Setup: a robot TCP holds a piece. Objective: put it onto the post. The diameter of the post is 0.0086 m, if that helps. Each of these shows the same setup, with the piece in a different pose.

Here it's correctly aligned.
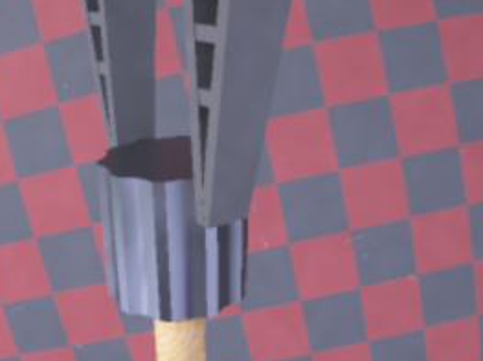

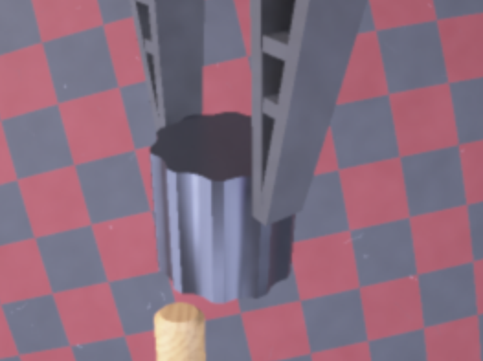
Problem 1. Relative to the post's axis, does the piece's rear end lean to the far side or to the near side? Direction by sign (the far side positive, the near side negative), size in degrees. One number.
-11

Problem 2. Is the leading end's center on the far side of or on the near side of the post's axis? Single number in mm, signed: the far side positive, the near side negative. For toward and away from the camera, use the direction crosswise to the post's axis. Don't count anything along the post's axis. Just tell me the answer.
5.0

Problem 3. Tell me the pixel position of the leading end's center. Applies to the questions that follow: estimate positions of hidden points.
(225, 258)

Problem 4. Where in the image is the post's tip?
(179, 312)

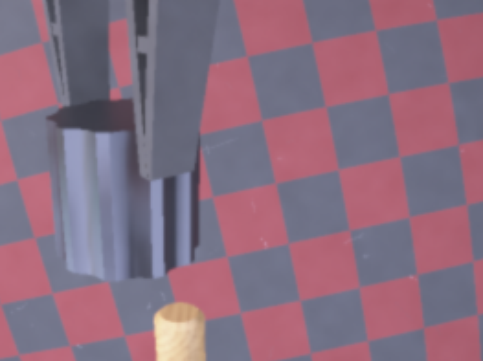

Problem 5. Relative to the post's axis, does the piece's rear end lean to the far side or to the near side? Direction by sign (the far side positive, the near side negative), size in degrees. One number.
1

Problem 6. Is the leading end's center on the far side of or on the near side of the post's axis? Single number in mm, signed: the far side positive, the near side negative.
1.0

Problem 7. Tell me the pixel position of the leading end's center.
(128, 247)

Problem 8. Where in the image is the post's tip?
(179, 312)

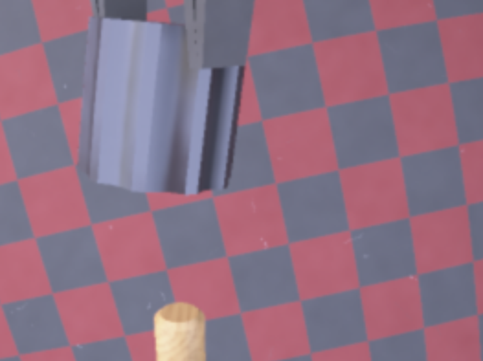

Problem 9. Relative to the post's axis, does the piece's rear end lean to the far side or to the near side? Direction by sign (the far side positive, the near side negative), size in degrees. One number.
5

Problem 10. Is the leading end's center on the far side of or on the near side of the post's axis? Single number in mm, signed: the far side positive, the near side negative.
-1.9

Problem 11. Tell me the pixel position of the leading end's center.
(154, 172)

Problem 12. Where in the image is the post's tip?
(179, 312)

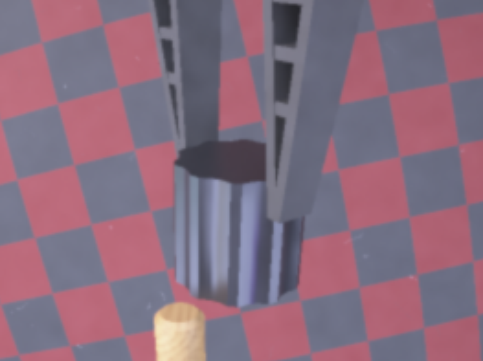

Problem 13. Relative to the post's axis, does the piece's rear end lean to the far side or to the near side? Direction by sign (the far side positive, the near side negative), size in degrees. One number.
-1

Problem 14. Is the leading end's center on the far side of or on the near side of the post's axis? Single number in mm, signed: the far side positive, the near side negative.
11.1

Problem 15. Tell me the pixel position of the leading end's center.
(237, 273)

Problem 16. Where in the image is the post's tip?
(179, 312)

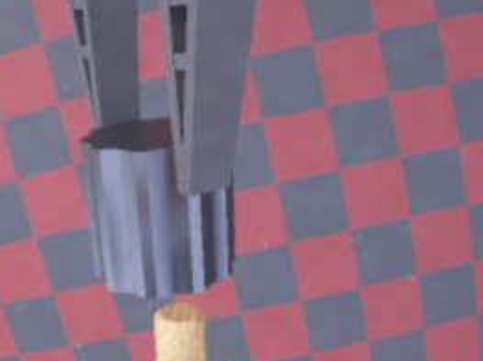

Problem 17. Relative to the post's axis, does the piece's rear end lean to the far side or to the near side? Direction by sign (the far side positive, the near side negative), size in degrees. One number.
3

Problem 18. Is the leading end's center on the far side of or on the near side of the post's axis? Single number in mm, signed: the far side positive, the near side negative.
0.2

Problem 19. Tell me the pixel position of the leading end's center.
(165, 265)

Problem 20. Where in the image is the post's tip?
(179, 312)

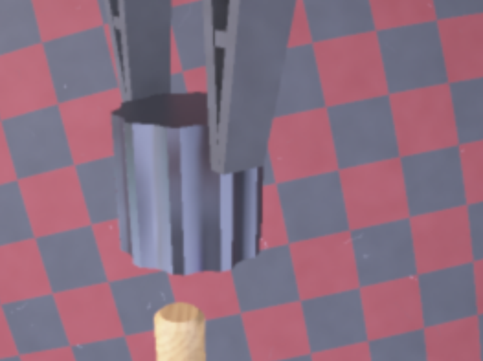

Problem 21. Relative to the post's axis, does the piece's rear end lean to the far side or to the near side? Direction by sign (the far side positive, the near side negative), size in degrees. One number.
0

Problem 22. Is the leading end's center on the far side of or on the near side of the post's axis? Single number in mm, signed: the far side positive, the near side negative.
1.4

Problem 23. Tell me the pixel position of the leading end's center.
(191, 241)

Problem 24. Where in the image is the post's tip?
(179, 312)

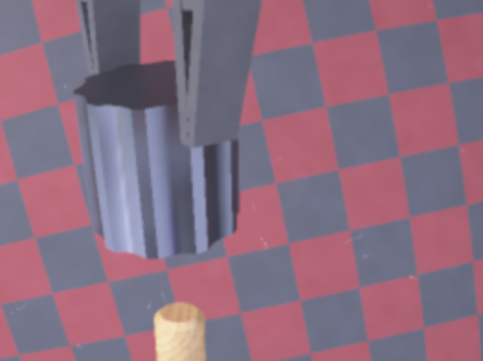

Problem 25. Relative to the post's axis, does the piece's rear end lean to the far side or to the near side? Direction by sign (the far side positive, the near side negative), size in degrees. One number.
-6

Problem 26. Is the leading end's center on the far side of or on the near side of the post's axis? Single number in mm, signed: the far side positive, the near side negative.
-0.8

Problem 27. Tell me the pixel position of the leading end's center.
(166, 218)

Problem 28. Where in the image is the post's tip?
(179, 312)
